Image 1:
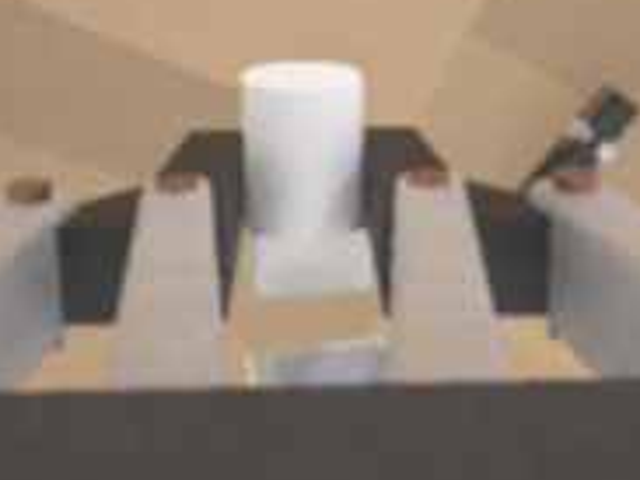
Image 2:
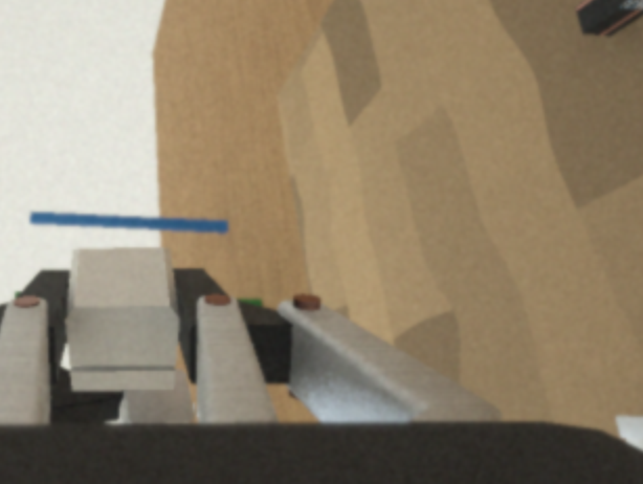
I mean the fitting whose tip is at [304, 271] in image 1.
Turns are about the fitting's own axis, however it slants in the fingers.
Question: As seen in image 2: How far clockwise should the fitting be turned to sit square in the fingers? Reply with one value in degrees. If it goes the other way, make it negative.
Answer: -8
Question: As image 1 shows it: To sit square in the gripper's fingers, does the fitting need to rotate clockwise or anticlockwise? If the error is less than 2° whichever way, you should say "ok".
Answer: Clockwise
